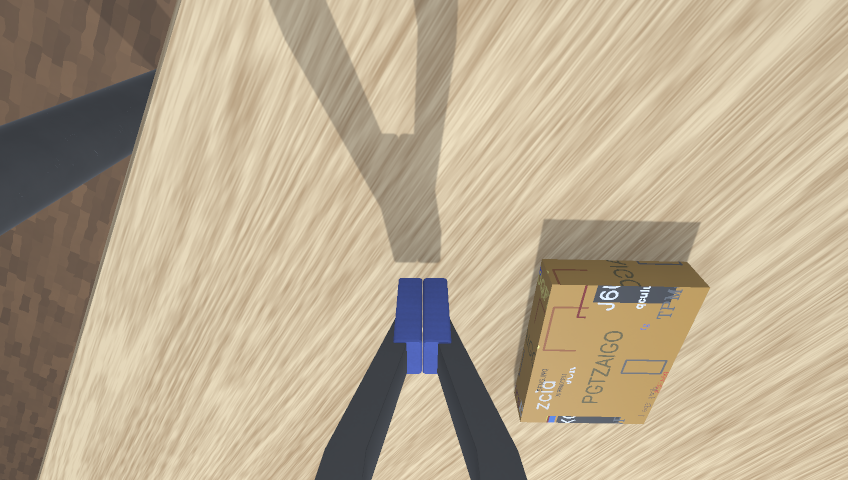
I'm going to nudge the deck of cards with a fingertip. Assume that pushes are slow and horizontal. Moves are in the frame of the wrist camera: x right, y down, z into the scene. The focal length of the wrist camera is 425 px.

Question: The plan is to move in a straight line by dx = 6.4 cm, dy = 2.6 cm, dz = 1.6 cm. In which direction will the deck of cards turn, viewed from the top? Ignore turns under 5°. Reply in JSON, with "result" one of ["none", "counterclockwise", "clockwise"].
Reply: {"result": "none"}

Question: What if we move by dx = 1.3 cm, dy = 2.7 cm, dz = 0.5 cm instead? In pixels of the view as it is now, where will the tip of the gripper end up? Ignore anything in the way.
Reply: [456, 359]
